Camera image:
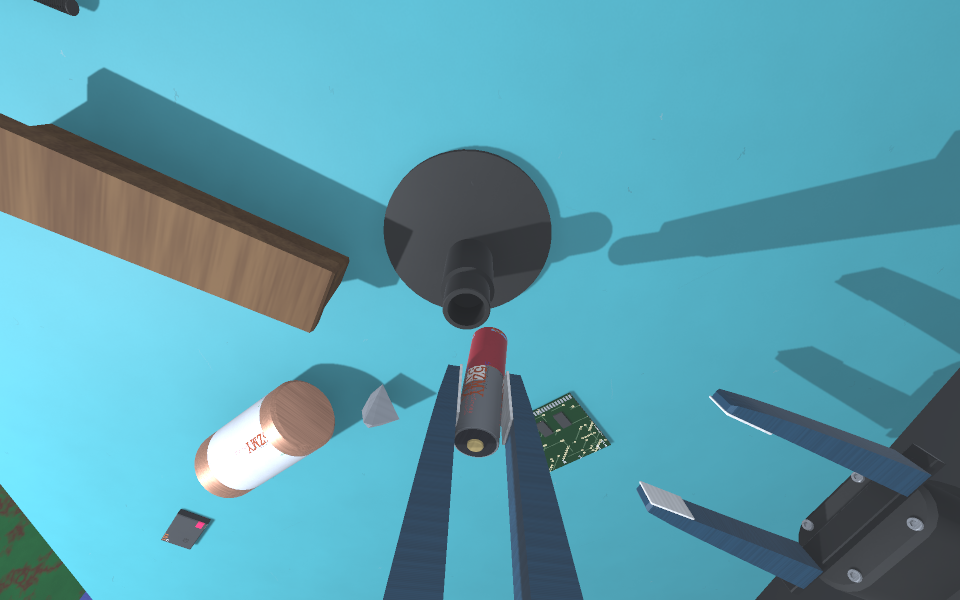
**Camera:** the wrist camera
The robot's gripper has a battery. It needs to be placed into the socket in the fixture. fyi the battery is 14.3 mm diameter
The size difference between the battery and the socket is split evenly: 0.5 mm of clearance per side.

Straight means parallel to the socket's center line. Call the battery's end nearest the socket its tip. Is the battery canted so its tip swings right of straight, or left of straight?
Right

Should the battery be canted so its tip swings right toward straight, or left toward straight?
Left

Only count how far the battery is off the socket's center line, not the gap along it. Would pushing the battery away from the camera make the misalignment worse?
Yes

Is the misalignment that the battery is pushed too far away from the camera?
Yes

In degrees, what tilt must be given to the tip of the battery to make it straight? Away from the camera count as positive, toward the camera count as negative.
+3.8°

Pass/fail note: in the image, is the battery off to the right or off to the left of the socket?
Off to the right
